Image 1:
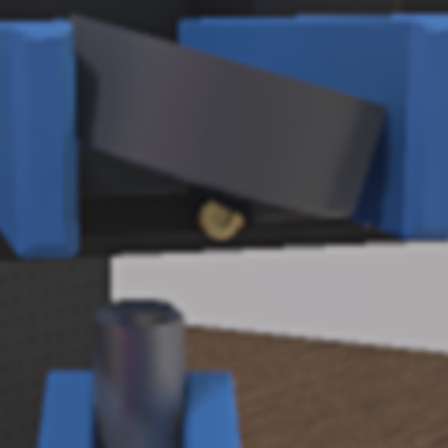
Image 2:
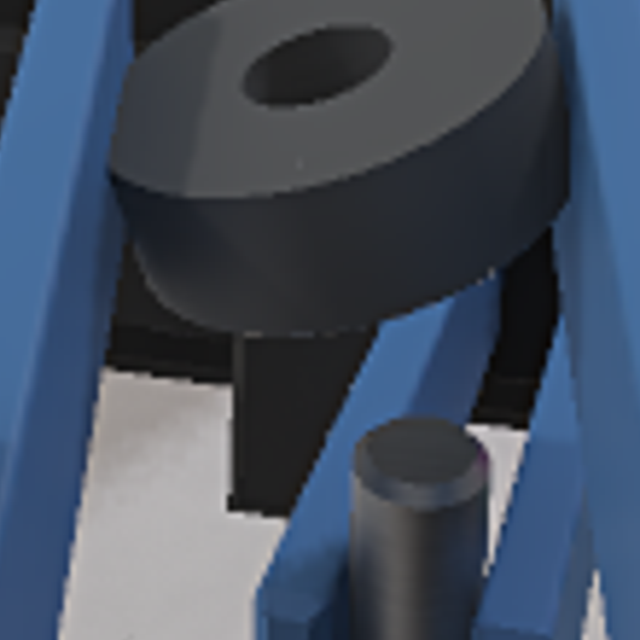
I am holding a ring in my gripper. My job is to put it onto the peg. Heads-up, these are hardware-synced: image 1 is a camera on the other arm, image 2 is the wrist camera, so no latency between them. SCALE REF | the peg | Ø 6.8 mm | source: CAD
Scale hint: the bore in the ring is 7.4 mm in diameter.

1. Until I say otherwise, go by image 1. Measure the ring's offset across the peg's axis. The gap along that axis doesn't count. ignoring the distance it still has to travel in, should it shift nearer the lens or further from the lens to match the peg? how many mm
further from the lens, 4.6 mm
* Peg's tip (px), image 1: (138, 305)

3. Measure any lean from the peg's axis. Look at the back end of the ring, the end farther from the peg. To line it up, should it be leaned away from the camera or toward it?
Toward it

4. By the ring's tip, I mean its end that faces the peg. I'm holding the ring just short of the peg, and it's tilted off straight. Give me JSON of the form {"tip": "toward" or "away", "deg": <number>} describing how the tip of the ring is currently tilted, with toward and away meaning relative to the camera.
{"tip": "toward", "deg": 3}
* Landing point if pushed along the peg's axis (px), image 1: (195, 320)
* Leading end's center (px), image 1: (196, 170)
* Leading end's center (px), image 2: (360, 200)
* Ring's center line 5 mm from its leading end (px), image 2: (332, 113)
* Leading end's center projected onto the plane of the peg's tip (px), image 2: (358, 379)
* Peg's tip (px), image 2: (421, 449)

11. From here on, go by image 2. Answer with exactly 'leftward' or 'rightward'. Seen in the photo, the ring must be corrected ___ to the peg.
rightward

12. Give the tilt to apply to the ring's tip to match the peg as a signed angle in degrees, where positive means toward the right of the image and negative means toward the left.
-16°

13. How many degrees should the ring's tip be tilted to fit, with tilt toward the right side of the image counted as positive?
-16°
